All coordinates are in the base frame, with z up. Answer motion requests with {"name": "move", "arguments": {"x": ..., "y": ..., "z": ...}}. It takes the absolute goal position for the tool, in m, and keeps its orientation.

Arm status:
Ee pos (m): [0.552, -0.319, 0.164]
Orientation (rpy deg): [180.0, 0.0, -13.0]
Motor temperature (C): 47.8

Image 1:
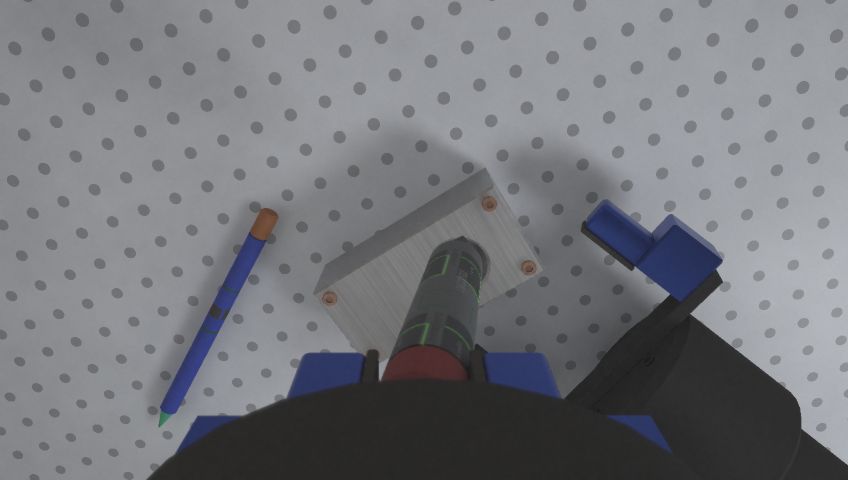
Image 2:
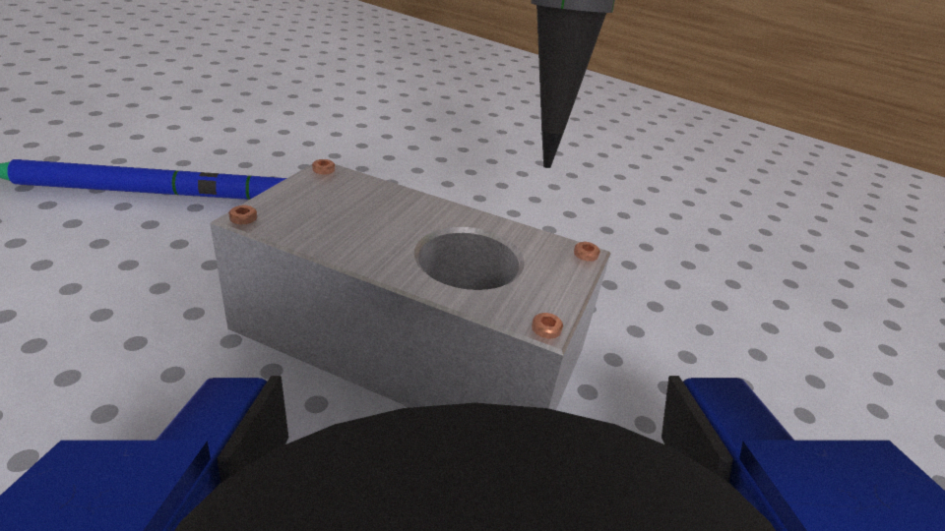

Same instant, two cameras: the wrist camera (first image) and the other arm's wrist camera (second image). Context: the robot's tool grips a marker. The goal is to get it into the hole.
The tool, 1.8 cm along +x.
{"name": "move", "arguments": {"x": 0.570, "y": -0.319, "z": 0.164}}
